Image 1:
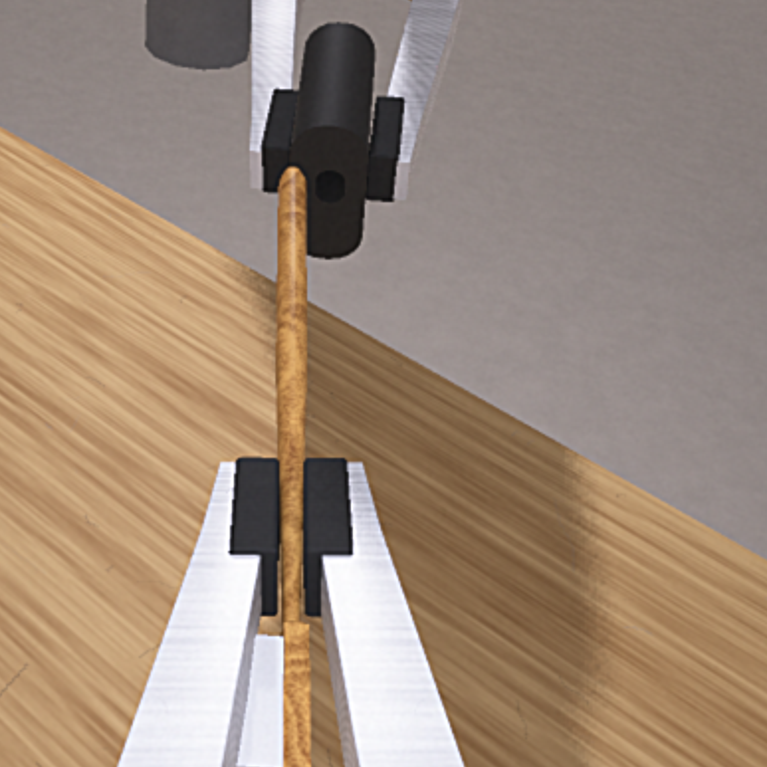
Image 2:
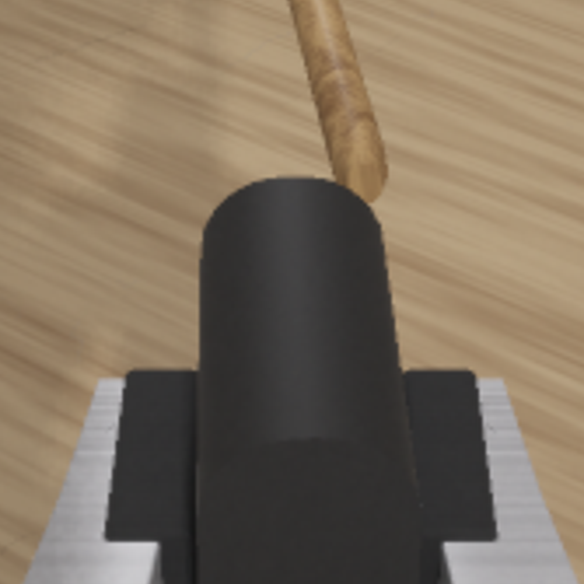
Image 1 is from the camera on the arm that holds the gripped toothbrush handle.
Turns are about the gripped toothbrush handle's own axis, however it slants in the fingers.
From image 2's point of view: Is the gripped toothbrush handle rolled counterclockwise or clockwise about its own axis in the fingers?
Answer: counterclockwise
